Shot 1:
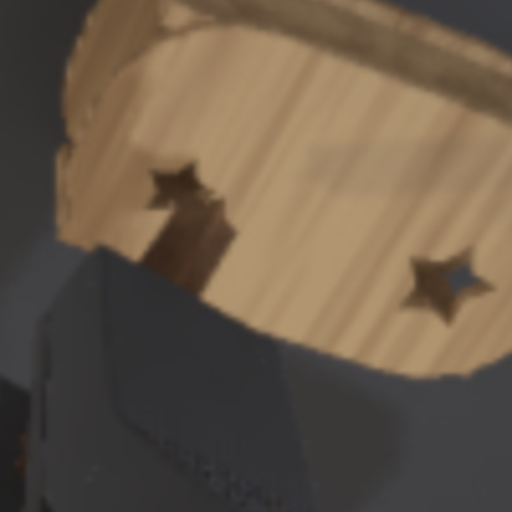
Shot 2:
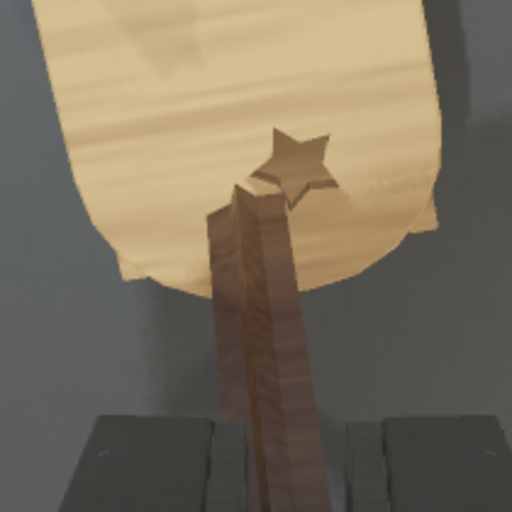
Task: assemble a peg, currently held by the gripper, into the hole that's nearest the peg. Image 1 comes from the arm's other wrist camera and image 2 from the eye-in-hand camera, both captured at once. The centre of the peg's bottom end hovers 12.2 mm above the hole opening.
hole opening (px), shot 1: (179, 191)
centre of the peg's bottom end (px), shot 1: (205, 218)
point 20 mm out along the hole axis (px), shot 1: (193, 287)
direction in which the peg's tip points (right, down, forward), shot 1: [0.32, -0.50, 0.81]
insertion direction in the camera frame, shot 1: [-0.04, -0.62, 0.79]
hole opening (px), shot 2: (296, 167)
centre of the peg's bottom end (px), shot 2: (248, 213)
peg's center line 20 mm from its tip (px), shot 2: (267, 372)
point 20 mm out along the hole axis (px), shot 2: (294, 239)
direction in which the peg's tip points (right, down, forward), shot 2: [-0.10, -0.55, 0.83]
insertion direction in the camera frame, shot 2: [0.01, -0.22, 0.98]
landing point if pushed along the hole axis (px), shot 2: (254, 172)
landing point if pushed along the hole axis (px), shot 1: (196, 163)
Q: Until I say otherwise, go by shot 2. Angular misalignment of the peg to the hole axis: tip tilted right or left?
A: left
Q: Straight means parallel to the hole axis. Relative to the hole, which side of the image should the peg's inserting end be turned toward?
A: Right
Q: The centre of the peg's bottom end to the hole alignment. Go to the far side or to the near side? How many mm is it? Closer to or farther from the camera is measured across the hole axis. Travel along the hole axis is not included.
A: 1 mm to the near side
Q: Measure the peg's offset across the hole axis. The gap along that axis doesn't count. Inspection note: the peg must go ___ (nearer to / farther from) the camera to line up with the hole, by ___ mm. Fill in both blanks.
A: Nearer to, 1 mm
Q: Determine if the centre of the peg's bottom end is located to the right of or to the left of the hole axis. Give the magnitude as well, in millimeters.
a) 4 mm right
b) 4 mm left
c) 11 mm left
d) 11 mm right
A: b
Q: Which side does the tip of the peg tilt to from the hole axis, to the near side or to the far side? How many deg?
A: 20° to the near side
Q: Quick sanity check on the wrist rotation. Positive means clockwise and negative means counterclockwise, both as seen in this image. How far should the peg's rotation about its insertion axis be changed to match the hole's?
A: -11°
